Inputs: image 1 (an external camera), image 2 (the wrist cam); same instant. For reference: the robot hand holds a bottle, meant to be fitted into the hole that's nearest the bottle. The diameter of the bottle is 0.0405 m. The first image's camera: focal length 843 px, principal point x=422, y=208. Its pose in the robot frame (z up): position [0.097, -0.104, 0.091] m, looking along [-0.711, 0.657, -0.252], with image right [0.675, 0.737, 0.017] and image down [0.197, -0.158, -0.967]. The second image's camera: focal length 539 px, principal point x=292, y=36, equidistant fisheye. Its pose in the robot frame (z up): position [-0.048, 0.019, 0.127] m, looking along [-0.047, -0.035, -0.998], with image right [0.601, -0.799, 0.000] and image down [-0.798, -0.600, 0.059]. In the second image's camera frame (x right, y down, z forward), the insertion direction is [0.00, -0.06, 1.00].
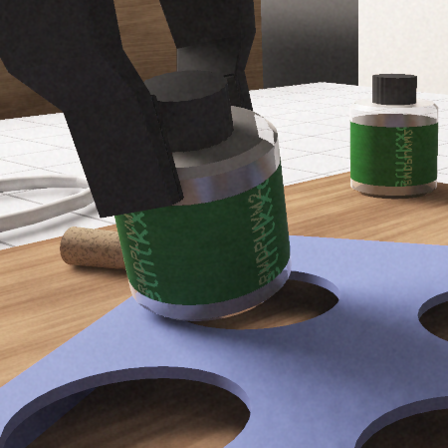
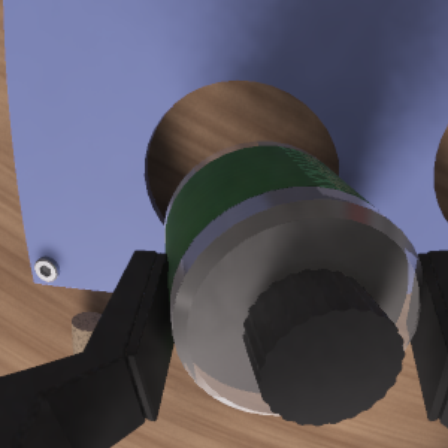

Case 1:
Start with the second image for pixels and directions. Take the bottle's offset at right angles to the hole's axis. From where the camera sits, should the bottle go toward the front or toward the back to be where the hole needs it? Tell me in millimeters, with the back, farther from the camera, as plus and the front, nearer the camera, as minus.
-8.7 mm

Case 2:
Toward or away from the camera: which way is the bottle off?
Away from the camera

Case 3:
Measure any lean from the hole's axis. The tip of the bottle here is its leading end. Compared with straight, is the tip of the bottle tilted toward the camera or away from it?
The tip is tilted 4° away from the camera.

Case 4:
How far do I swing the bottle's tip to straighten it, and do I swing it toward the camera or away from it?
4°, toward the camera

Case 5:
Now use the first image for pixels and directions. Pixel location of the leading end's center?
x=213, y=278

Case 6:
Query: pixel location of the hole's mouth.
x=255, y=296

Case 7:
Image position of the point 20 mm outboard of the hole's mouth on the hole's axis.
x=252, y=222

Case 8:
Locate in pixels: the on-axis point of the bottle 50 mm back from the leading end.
x=184, y=96

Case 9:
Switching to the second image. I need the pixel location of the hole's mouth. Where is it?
x=240, y=178

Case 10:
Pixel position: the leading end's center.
x=257, y=228

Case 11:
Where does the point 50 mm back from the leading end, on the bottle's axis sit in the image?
x=328, y=360

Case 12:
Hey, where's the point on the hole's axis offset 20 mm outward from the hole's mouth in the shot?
x=230, y=211

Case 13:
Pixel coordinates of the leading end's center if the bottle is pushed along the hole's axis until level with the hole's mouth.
x=258, y=218

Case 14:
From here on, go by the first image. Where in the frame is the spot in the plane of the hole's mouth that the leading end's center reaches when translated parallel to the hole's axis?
x=214, y=298
